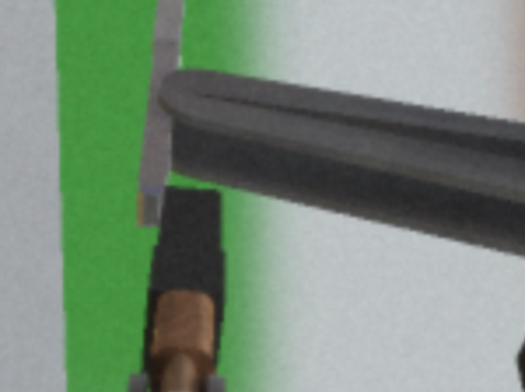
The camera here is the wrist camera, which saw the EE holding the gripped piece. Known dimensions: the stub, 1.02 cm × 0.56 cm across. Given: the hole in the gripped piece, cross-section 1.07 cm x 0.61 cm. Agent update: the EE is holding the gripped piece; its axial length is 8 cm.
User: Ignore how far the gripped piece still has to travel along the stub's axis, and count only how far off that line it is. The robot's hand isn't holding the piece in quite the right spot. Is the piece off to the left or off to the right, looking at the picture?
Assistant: It's off to the right.

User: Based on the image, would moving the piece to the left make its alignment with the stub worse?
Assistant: No

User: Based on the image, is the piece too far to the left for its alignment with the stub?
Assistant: No

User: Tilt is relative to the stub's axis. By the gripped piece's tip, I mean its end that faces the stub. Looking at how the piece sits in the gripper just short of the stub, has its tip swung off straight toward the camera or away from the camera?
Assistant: Its tip has swung 8° away from the camera.
